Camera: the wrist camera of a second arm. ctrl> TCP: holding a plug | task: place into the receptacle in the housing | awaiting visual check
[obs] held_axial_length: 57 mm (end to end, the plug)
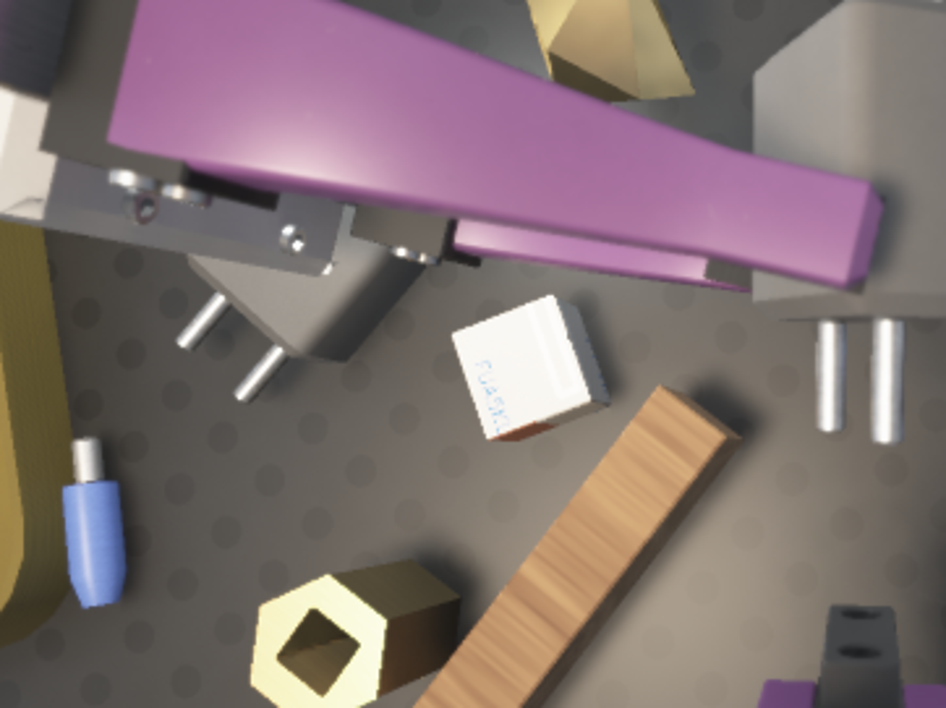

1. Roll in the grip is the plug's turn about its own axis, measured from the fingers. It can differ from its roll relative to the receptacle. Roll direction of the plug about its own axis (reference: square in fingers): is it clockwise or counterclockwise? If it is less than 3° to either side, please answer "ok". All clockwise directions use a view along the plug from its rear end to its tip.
counterclockwise
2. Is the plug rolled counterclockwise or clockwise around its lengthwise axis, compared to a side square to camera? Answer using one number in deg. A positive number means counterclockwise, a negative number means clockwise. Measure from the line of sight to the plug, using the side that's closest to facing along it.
25.3
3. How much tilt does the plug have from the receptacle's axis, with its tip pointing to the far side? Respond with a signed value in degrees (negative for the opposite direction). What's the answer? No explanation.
0.0
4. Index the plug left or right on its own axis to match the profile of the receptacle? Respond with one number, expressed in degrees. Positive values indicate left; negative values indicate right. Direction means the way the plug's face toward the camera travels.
25.7
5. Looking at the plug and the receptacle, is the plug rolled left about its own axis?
no
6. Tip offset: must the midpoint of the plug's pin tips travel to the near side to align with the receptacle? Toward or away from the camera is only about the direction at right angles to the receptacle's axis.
no
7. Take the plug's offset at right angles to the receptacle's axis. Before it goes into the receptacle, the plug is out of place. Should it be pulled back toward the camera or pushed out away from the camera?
Pushed out
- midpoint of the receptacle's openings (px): (861,631)
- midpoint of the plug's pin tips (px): (857,437)
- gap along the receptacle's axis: 28.9 mm
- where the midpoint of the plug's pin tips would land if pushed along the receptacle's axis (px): (854,636)
